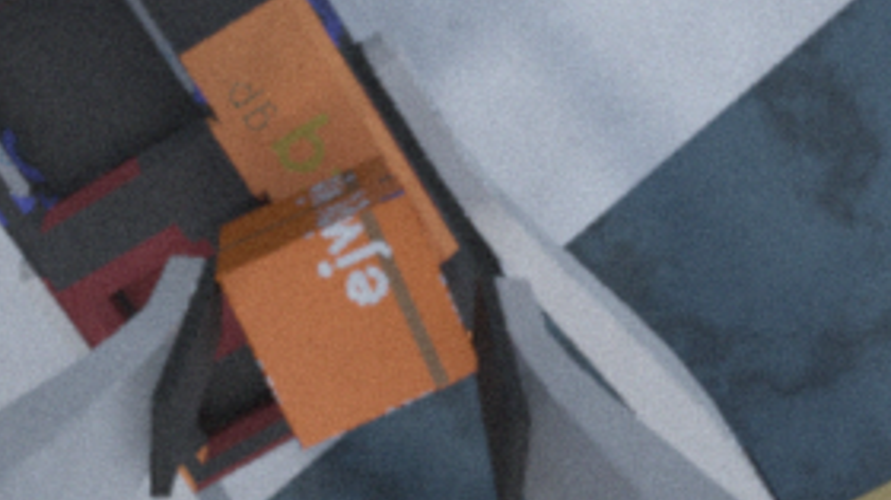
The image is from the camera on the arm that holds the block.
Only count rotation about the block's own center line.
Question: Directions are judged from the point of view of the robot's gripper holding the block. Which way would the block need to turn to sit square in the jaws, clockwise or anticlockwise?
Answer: clockwise
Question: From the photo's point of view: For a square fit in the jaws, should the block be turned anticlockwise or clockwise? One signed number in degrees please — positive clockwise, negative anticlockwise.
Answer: 27.6
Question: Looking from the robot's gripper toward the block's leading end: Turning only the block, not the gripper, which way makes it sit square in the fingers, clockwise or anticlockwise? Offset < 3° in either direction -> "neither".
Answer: clockwise
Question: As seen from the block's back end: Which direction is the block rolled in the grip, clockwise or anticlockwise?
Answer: anticlockwise
